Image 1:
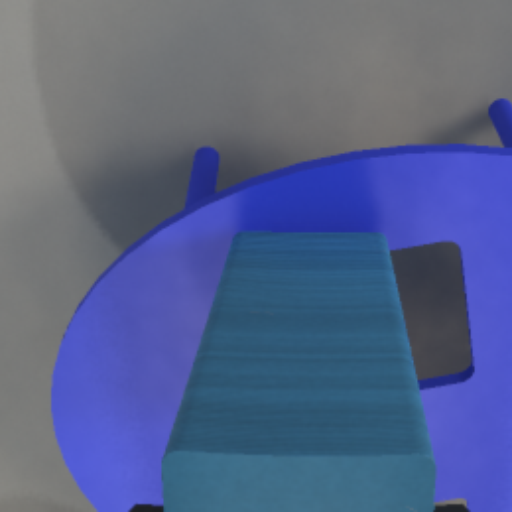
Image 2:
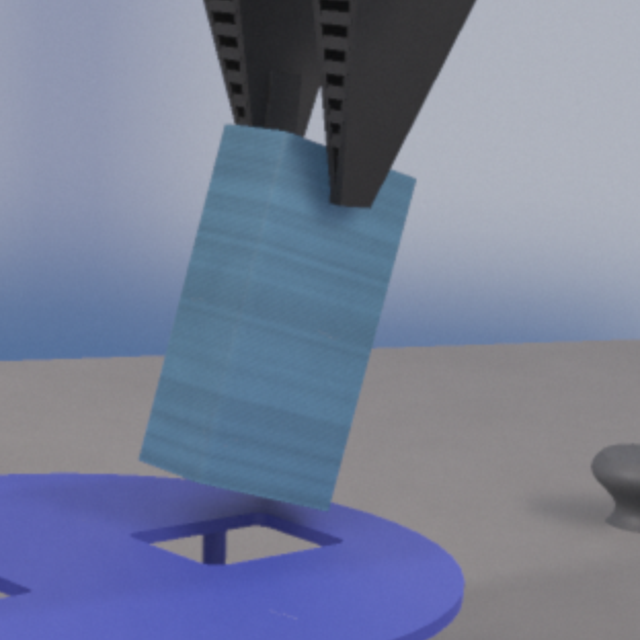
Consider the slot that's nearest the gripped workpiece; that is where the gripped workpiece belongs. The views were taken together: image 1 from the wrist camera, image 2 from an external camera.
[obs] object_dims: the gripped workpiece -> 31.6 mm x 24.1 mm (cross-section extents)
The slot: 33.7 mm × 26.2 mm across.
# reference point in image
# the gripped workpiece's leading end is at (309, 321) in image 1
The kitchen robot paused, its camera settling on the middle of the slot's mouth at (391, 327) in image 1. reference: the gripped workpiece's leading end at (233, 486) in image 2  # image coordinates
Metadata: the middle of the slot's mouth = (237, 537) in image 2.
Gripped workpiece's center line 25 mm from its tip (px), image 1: (306, 391)
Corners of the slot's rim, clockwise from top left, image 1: (298, 264), (459, 237), (475, 379), (329, 403)
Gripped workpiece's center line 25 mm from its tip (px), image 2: (266, 362)
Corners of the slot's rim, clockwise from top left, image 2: (123, 534), (260, 511), (349, 541), (212, 567)
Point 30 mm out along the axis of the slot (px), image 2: (243, 382)
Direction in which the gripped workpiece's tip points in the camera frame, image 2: [-0.27, 0.96, 0.08]
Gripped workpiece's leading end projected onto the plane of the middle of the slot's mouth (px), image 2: (232, 516)
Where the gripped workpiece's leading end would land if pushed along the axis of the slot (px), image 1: (308, 298)

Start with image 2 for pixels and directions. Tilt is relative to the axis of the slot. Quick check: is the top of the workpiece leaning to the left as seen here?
No.

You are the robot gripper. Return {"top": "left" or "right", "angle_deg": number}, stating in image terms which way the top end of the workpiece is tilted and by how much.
{"top": "right", "angle_deg": 12}

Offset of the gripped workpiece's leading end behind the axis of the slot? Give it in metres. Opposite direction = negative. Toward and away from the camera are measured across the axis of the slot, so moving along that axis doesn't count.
0.0157

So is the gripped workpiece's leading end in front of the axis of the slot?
No

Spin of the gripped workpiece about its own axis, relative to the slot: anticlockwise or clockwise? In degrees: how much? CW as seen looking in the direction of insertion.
9° clockwise

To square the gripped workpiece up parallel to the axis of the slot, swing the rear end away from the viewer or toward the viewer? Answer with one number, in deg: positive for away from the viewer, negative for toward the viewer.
-10

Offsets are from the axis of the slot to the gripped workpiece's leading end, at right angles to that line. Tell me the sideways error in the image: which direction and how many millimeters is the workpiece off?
Left, 1.1 mm

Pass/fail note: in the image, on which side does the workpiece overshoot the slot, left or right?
Left

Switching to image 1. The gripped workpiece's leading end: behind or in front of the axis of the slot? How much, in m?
0.0085 m in front

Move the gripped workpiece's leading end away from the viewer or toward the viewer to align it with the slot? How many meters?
0.0085 m away

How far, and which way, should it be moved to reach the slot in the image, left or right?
13.3 mm right

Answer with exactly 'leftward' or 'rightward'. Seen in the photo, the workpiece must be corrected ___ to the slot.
rightward
